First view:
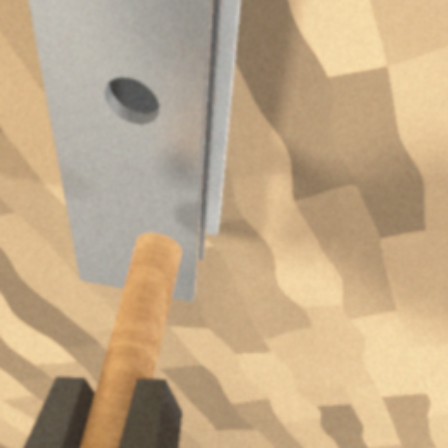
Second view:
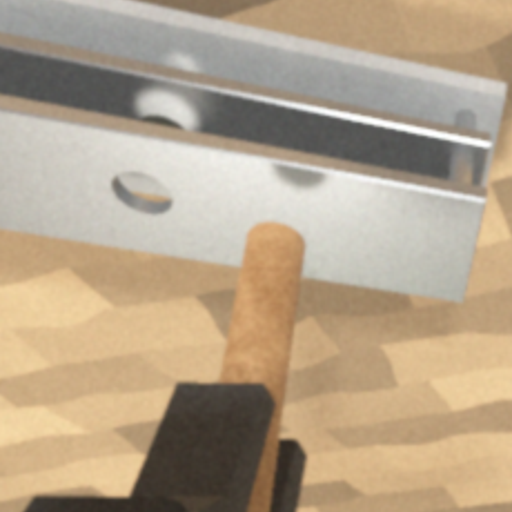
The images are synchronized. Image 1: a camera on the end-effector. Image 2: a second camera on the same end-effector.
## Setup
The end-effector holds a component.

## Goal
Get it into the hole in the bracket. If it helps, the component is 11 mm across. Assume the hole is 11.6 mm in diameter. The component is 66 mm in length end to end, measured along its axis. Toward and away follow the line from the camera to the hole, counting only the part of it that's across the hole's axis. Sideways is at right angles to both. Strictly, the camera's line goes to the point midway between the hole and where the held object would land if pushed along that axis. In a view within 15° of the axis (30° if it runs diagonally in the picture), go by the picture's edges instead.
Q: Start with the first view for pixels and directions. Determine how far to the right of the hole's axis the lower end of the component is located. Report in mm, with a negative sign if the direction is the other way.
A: 14.7
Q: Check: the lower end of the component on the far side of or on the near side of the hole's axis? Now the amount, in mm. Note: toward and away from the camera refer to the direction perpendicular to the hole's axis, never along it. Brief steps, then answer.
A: The first view: tip at (159, 247), hole at (132, 101)
The second view: tip at (276, 242), hole at (142, 193)
Let g be the gap along the axis, d the offset away from the first view's camera, and s the offset to the right in the first view
s ≈ 14.7 mm
In the first view it looks 28.8 mm out along the axis: 0.65 g + 0.76 d - 0.05 s = 28.8
In the second view it looks 24.1 mm across the axis (right is positive): 0.99 d - 0.15 s = 24.1
Solving: g = 14.4 mm, d = 26.6 mm
Final answer: Far side, 26.6 mm
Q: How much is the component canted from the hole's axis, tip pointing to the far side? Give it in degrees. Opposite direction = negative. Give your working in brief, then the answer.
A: If it were straight, the component would be seen about 50° from end-on
It's seen about 53° from end-on
Its back end leans 53 - 50 = 3° to the far side, so its tip points to the near side
Final answer: -3
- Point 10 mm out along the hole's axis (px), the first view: (121, 131)
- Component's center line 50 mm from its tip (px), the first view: (113, 430)
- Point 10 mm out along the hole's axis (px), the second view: (129, 228)
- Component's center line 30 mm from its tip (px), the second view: (256, 366)
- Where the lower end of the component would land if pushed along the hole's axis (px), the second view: (289, 190)
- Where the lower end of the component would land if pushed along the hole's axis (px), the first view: (170, 206)
